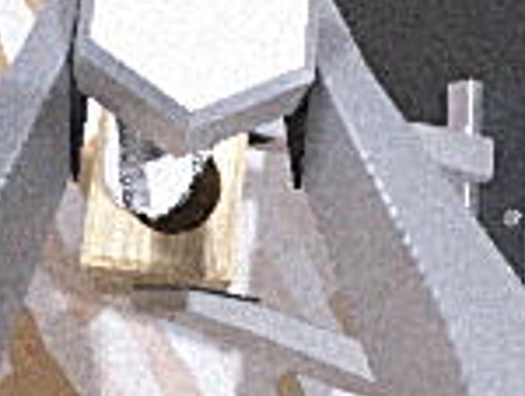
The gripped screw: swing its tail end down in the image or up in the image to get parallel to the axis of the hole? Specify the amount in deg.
Down, 2.0°
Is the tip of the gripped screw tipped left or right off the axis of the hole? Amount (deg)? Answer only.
Left, 4.2°
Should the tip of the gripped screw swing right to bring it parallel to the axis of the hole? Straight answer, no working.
Yes
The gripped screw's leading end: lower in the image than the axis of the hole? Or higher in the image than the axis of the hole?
Higher
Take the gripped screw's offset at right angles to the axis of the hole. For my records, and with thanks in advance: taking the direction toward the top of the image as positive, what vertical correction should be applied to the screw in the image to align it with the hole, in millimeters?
-1.8 mm
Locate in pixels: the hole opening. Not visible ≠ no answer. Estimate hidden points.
[172, 184]
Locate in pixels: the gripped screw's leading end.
[151, 170]
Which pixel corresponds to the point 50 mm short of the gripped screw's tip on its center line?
[170, 103]
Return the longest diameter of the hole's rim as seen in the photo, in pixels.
99 px
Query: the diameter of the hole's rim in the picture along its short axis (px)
97 px
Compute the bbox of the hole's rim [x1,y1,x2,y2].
[123, 136, 222, 234]
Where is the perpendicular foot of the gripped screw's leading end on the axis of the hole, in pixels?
[173, 178]
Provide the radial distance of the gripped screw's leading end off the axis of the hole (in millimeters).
4.9 mm
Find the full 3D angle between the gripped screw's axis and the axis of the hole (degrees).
4.6°
